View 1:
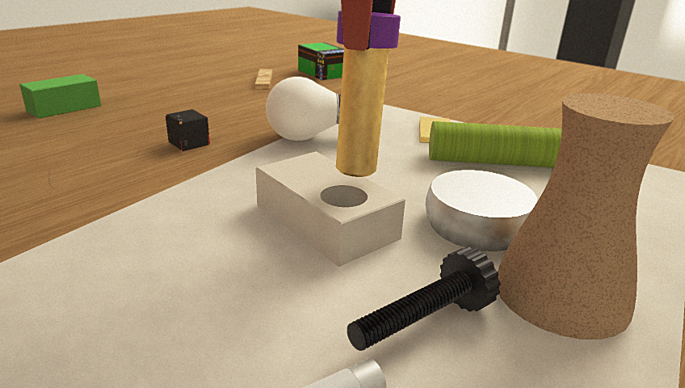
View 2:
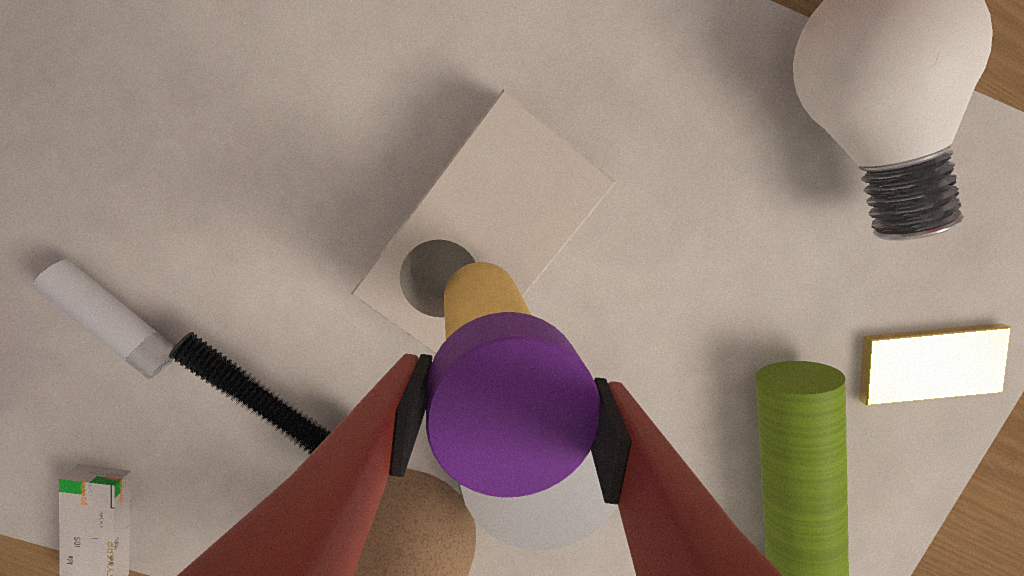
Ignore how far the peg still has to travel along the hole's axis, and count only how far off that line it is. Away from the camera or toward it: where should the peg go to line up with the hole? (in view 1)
Toward it

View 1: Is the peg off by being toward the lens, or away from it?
Away from the lens, 12.7 mm.

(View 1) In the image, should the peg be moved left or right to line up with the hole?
Left

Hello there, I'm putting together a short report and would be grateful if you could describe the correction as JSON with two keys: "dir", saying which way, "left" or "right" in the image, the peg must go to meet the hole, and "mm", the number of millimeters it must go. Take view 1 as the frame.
{"dir": "left", "mm": 6.0}

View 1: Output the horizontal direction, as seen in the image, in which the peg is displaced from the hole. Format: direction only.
right

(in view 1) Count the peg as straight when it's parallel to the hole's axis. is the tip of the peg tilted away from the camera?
no

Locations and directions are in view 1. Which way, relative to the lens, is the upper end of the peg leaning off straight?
Away from the lens

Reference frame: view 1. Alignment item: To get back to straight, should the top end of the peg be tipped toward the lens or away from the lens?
The top end should be tipped 5° toward the lens.

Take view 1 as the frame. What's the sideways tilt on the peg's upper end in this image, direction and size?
Right, 2°

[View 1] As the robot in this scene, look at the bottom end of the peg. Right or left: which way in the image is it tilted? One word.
left

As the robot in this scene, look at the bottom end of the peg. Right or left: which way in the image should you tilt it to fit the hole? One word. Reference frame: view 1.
right
